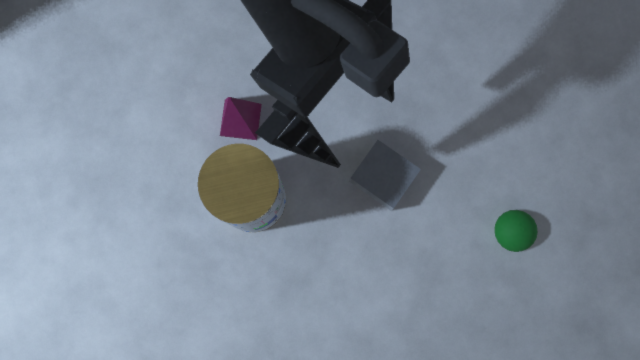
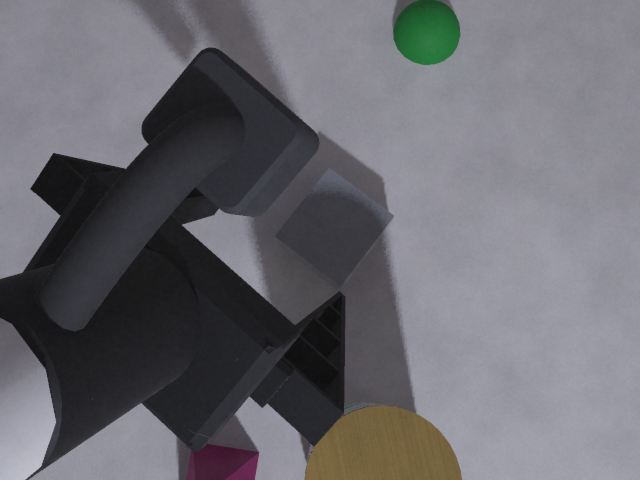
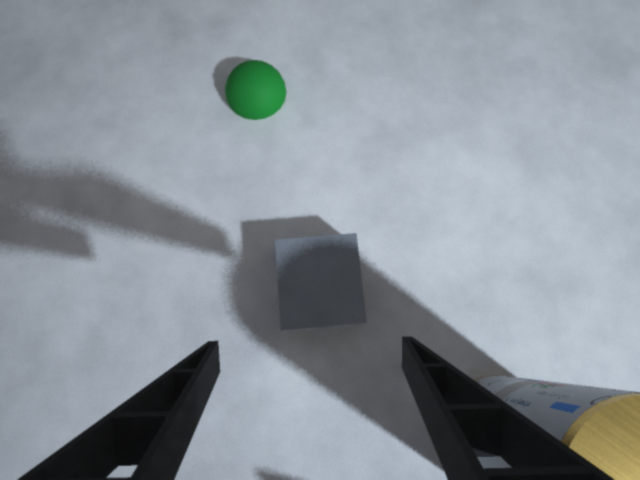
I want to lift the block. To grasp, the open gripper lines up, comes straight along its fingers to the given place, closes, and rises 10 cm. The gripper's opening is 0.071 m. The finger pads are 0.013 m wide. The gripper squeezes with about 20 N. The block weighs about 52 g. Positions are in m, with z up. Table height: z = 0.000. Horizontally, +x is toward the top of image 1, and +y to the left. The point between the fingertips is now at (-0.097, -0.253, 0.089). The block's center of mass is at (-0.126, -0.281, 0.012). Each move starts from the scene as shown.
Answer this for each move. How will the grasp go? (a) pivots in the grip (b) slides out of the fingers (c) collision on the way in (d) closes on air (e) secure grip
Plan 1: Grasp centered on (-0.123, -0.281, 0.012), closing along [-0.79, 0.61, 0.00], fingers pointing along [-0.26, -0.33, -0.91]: e
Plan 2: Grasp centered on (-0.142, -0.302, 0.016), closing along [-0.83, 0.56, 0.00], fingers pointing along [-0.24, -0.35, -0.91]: e
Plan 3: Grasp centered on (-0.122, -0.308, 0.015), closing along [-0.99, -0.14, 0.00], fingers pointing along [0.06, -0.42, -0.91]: b
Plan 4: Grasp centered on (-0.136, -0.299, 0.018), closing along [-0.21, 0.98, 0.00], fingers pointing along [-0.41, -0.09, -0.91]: c
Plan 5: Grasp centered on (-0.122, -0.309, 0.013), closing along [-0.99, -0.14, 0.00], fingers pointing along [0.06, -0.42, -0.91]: b
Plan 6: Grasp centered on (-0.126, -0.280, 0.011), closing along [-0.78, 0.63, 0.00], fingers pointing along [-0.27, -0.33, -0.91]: e
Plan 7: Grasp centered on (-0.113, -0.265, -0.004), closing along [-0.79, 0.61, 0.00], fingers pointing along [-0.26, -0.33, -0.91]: c
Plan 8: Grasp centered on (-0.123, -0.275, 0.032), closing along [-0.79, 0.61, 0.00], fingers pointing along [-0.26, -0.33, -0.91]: d
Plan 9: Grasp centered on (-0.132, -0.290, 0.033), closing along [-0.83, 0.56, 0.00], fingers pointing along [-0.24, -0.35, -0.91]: d
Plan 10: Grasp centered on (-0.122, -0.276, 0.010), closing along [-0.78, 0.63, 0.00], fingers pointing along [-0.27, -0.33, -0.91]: e
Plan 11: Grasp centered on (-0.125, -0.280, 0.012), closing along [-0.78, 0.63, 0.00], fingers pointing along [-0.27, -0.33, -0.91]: e
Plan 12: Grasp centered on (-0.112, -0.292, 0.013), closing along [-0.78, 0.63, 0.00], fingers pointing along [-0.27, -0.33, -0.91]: c
